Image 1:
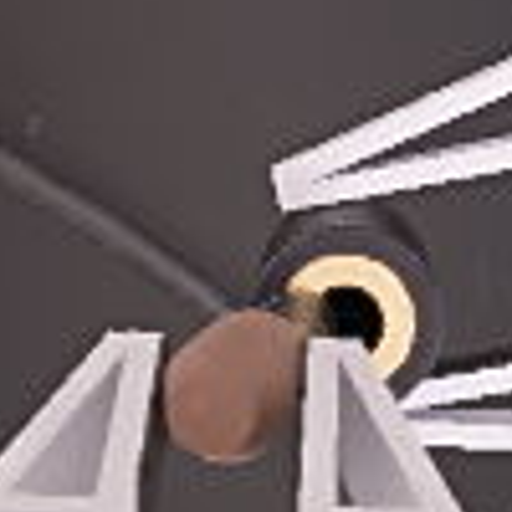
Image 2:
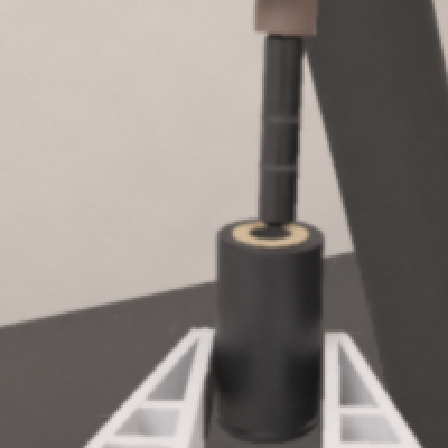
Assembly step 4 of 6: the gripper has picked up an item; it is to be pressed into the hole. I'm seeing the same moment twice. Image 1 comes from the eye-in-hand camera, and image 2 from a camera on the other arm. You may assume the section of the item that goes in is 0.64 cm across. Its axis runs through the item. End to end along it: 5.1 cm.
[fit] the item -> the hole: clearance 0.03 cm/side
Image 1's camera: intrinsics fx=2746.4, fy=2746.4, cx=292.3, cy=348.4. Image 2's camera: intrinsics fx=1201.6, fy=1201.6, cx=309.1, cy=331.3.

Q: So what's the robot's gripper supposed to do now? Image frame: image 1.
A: Tilt the item's rear end 6° right, pivoting on its tip. Shift the item 3.9 mm right. Then guide it straight in.
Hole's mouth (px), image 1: (345, 323)
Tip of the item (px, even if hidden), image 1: (301, 322)
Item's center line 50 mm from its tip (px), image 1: (211, 412)
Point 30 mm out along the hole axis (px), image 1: (345, 372)
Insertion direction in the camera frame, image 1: [0.02, -0.14, 0.99]
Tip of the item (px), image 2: (276, 224)
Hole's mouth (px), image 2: (270, 233)
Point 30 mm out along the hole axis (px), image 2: (273, 41)
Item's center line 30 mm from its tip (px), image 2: (284, 32)
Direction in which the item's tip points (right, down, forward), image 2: [-0.05, 0.96, 0.29]
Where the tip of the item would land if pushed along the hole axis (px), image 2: (276, 226)
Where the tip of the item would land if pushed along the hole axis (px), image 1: (301, 322)
